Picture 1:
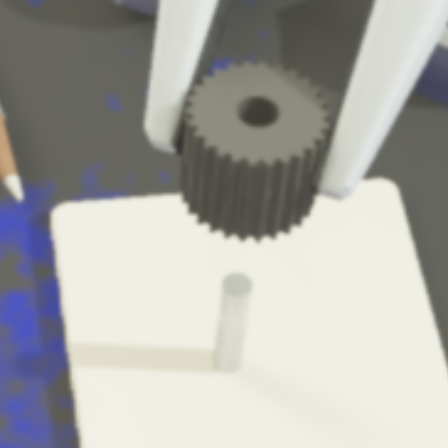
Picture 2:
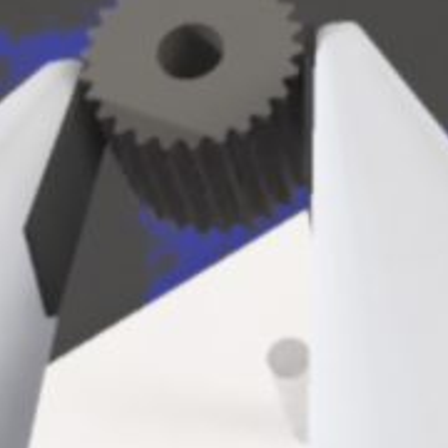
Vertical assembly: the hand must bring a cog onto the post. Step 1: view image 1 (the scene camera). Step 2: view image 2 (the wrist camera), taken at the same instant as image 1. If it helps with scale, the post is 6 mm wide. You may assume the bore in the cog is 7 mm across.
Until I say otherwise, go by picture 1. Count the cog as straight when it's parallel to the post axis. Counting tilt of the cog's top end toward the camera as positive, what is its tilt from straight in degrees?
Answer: -2°

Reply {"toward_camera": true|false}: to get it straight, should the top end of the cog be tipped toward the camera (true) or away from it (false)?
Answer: {"toward_camera": true}

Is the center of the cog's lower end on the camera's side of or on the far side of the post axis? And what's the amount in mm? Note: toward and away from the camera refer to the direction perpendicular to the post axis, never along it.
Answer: 9.9 mm to the camera's side

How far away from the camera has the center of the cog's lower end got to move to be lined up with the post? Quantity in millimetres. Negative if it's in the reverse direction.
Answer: 9.9

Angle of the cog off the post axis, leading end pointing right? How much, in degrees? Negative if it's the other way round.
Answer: 0
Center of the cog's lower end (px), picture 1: [247, 191]
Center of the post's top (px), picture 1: [237, 284]
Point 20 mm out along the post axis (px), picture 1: [246, 215]
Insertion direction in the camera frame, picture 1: [0.01, 0.61, 0.79]
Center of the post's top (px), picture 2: [288, 357]
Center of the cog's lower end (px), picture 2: [221, 144]
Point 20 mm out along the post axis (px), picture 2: [266, 290]
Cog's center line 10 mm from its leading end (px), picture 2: [206, 97]
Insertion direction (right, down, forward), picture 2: [0.13, 0.57, 0.81]
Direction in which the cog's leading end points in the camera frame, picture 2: [0.12, 0.54, 0.83]
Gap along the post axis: 38.2 mm
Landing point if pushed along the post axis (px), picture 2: [270, 292]
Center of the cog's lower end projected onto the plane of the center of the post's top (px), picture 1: [230, 326]
